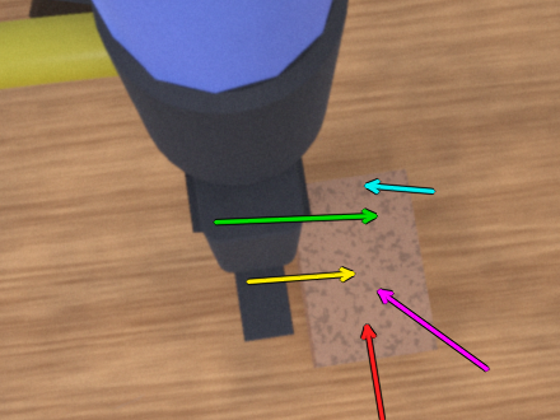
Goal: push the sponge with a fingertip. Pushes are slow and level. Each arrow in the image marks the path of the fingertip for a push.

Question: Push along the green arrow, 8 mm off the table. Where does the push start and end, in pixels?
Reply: From (216, 222) to (374, 215)

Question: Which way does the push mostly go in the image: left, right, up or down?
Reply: right

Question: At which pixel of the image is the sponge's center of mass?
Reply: (358, 271)

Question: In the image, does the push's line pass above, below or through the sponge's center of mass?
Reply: Above it

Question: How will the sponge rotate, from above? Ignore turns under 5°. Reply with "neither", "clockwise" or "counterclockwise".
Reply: clockwise
